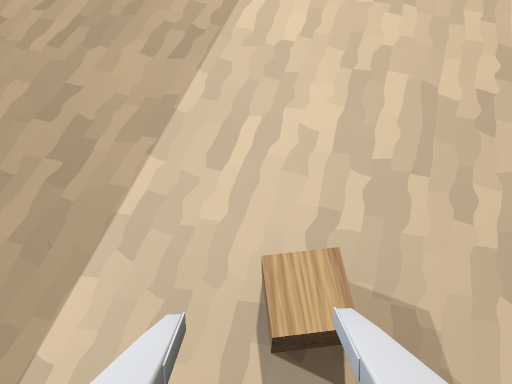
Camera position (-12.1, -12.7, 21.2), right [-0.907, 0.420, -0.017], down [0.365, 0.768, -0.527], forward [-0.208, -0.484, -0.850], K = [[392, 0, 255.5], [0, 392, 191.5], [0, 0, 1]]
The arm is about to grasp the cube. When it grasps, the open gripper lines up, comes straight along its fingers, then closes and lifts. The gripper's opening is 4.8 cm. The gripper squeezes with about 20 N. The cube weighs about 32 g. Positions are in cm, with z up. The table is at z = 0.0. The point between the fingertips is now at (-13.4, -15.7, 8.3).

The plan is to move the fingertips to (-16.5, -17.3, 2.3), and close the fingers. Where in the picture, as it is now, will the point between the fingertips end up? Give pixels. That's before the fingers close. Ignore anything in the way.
(304, 291)

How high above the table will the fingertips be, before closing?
2.3 cm

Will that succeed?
Yes.
